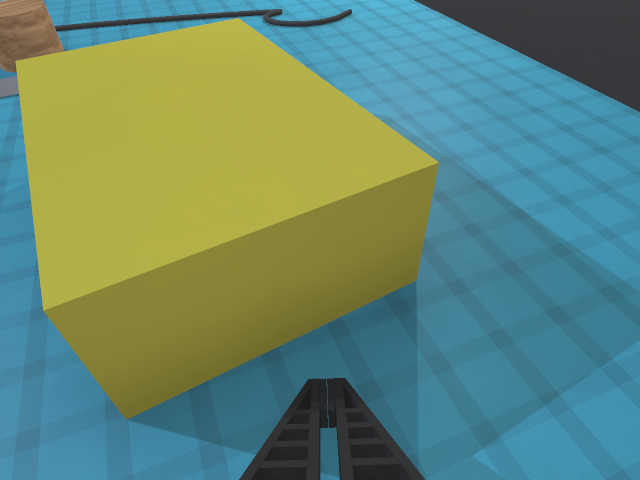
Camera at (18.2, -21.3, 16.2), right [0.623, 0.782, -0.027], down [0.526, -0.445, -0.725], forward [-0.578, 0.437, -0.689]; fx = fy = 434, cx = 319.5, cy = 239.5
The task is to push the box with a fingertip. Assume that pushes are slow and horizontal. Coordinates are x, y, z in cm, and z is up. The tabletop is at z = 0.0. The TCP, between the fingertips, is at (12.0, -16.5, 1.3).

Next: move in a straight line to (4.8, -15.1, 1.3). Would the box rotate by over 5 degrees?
No.

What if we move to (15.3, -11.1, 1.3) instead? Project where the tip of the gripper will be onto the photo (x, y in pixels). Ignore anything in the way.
(495, 365)

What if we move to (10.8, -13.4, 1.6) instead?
(368, 317)

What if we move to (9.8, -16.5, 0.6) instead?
(293, 356)

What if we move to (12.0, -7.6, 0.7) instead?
(475, 279)

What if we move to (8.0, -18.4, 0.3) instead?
(231, 358)
